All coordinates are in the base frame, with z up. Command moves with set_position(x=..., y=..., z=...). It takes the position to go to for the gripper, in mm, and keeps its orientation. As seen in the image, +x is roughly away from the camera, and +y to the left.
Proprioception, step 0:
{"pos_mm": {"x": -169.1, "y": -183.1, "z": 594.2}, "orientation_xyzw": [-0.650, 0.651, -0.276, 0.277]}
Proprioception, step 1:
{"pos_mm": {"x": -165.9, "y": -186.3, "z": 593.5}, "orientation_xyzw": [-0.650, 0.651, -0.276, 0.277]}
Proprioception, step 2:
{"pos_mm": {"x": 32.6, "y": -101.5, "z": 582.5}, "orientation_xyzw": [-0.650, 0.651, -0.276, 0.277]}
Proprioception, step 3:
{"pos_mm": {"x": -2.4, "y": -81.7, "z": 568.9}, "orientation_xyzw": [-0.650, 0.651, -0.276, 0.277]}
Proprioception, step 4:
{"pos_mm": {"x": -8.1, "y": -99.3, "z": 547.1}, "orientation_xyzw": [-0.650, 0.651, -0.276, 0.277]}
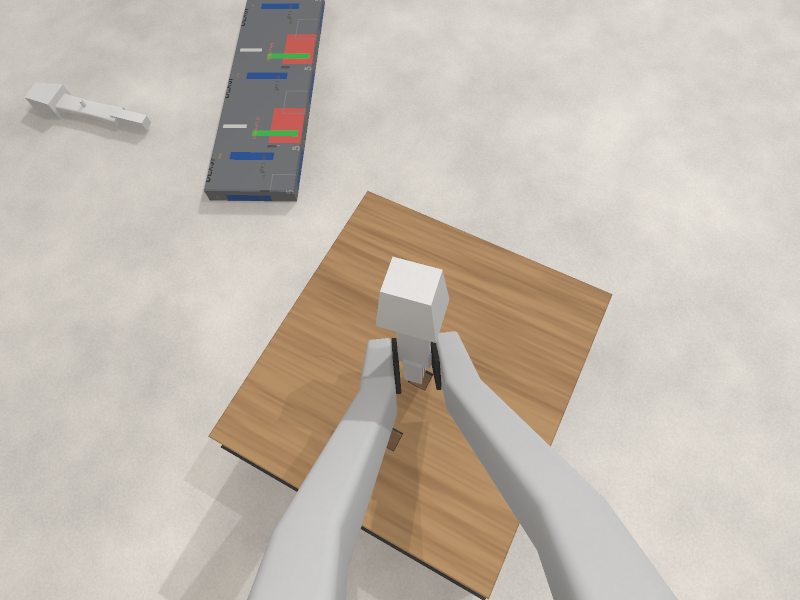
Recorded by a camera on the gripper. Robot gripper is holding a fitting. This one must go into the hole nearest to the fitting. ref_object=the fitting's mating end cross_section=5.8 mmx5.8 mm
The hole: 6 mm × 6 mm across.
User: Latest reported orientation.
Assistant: [-0.650, 0.651, -0.276, 0.277]

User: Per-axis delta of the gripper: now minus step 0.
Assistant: {"x": 161.0, "y": 83.8, "z": -47.1}

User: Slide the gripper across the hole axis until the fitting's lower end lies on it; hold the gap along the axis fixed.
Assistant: set_position(x=-9.1, y=-101.0, z=547.1)
